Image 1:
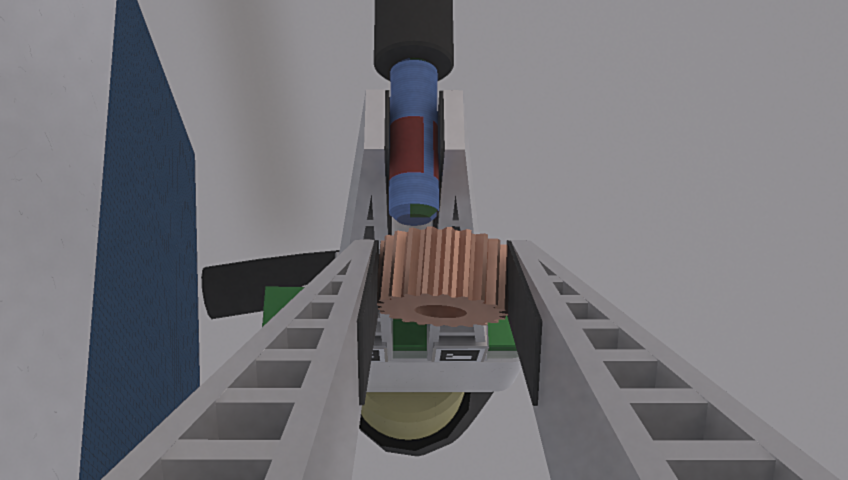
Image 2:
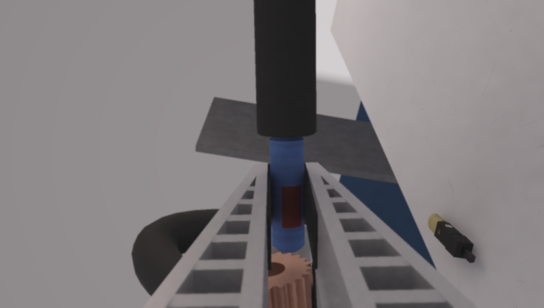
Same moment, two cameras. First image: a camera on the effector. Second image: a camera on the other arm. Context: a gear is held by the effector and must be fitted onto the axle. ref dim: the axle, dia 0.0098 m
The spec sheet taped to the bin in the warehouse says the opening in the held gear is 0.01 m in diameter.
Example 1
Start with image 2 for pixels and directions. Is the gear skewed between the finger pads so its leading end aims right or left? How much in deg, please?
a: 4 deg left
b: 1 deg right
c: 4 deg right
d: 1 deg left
a

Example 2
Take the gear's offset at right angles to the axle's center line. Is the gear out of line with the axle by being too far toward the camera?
Yes

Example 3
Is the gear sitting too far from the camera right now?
No

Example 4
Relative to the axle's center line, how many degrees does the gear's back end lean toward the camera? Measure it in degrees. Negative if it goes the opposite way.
-1

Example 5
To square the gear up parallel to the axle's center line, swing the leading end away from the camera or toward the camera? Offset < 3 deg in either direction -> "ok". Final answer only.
ok

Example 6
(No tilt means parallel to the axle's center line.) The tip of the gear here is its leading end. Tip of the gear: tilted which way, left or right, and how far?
4° to the left

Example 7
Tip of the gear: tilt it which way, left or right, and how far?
4° to the right
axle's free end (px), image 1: (414, 219)
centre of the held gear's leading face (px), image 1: (444, 249)
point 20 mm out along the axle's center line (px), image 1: (414, 321)
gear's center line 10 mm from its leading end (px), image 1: (441, 298)
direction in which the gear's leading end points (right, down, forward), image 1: [0.07, -0.94, 0.33]
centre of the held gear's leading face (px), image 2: (268, 269)
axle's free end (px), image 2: (288, 248)
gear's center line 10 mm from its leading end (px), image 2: (271, 301)
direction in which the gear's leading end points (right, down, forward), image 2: [-0.10, -0.98, -0.17]
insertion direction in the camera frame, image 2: [-0.02, -0.99, -0.17]
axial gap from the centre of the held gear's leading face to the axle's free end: 5 mm
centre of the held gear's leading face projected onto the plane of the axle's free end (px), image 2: (267, 253)
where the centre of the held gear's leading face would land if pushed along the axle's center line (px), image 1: (444, 225)
